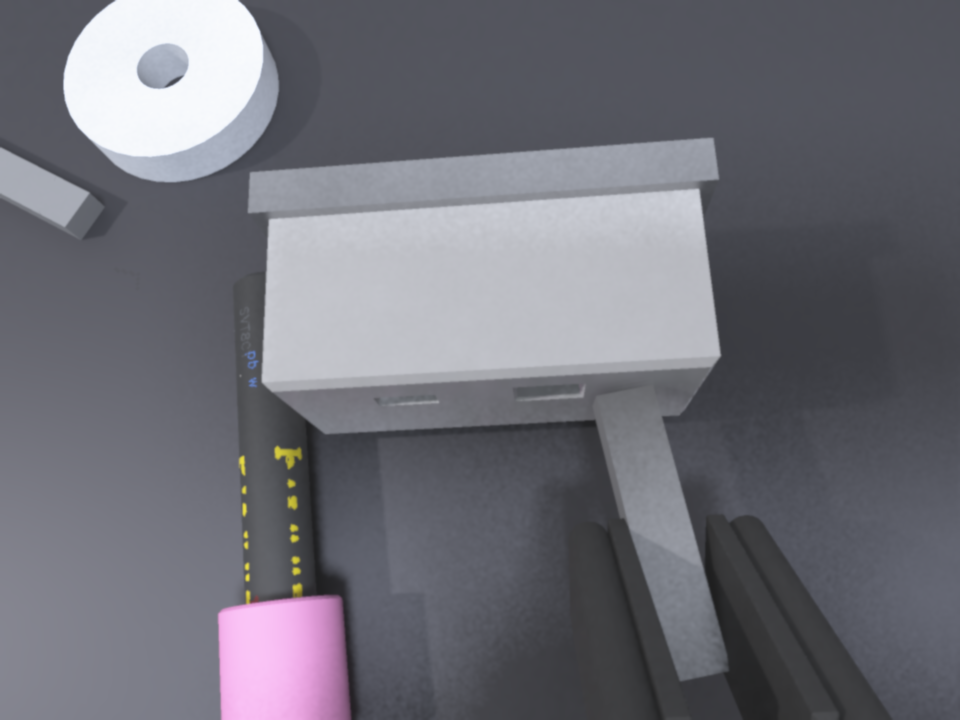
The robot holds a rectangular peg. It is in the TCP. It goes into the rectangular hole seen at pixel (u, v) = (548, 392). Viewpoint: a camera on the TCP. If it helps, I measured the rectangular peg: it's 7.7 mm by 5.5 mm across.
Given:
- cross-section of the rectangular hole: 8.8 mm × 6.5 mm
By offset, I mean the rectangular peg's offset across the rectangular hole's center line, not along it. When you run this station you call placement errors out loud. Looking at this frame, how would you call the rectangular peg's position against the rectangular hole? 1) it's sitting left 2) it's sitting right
2

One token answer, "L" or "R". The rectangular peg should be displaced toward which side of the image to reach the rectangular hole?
L

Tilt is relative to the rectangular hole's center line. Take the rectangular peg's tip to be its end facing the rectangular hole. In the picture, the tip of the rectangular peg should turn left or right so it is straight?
right
